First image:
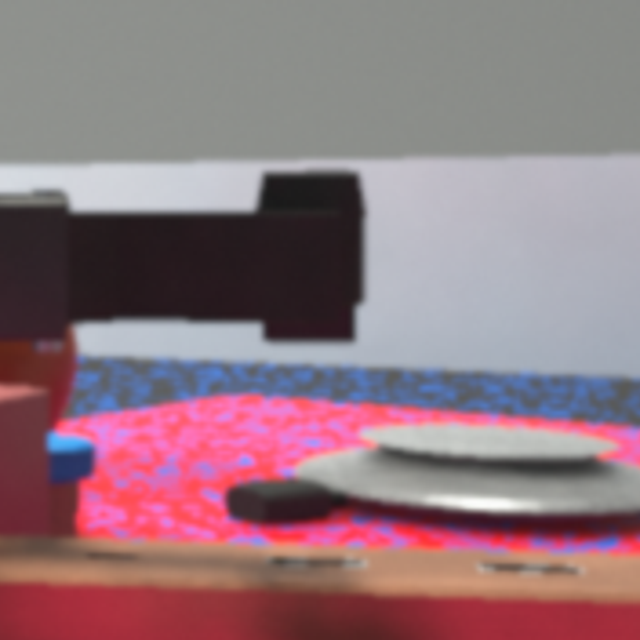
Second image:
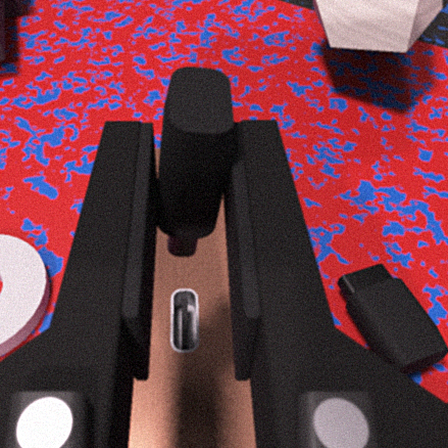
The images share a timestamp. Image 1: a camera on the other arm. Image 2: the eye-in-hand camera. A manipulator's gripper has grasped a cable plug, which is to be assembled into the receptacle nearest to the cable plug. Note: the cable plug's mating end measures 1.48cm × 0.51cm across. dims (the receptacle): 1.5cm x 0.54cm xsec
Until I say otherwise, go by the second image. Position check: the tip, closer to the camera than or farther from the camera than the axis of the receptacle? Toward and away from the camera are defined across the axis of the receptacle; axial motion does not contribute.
closer
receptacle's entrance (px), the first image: (316, 561)
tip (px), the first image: (308, 340)
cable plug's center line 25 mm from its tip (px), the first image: (310, 190)
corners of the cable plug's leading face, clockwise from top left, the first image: (260, 337), (352, 338), (357, 344), (264, 343)
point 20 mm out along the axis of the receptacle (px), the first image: (316, 440)
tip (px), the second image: (181, 223)
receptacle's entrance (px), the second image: (184, 319)
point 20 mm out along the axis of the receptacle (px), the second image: (183, 270)
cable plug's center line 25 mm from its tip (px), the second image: (198, 114)
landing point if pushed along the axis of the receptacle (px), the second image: (184, 324)
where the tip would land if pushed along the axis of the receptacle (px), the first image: (308, 561)

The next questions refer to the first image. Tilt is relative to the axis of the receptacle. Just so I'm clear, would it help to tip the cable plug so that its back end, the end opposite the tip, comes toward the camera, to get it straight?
No

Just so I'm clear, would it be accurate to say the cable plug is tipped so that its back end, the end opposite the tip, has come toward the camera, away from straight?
Yes
